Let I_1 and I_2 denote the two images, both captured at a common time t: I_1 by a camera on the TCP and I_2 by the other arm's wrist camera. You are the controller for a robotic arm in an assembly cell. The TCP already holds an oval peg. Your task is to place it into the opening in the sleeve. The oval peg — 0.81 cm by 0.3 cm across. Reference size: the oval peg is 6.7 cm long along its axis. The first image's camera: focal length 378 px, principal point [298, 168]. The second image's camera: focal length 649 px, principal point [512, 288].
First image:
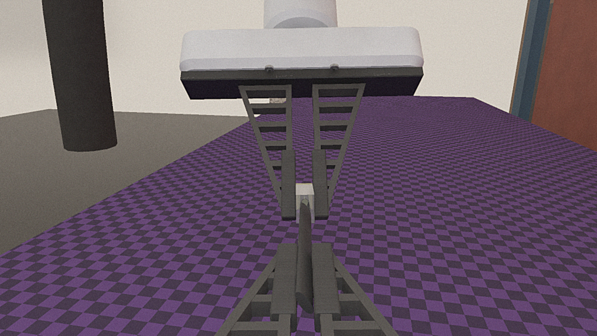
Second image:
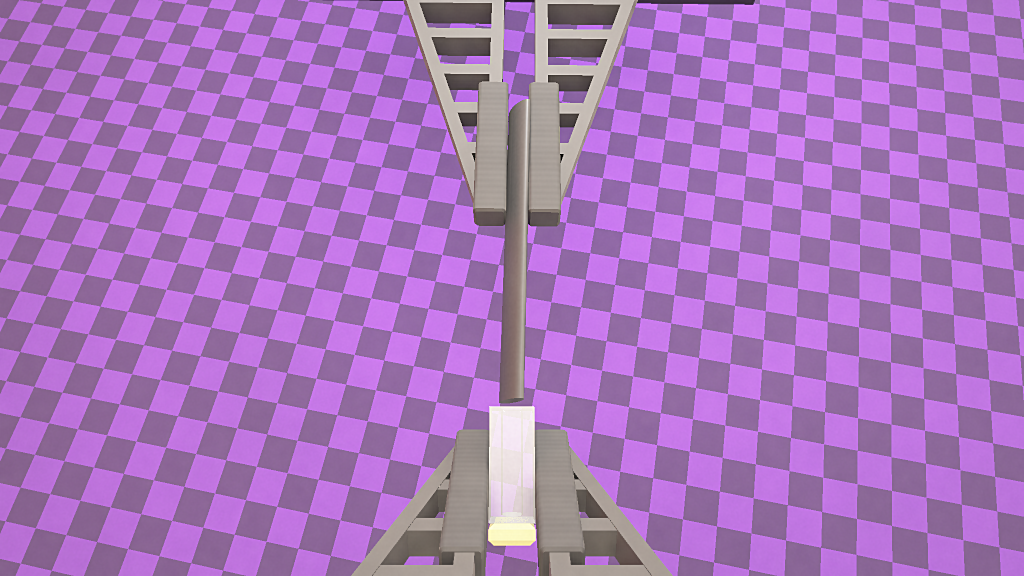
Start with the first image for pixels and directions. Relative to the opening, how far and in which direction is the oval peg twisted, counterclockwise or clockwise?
It's twisted 31° counterclockwise.
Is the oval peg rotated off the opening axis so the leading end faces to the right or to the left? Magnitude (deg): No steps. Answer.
2 degrees right
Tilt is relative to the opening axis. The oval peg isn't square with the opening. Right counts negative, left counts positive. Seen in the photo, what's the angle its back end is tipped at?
2°
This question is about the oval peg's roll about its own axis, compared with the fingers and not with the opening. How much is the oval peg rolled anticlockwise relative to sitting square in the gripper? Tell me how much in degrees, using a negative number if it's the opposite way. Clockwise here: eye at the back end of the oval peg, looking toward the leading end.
31
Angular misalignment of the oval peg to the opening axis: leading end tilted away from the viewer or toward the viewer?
Toward
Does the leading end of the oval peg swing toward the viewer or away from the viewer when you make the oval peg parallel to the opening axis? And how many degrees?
6 degrees away
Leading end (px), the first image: [305, 209]
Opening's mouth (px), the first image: [305, 209]
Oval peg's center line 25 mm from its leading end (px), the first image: [305, 234]
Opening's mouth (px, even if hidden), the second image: [512, 409]
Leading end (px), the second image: [511, 400]
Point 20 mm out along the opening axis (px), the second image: [512, 308]
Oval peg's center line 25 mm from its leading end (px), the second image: [514, 280]
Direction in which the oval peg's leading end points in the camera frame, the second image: [-0.03, 0.94, -0.34]
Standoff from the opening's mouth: 2 mm
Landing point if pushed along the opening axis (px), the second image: [511, 408]
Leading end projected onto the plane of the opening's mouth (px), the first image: [305, 208]
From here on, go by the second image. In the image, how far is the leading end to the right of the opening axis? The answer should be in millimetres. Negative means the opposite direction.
0
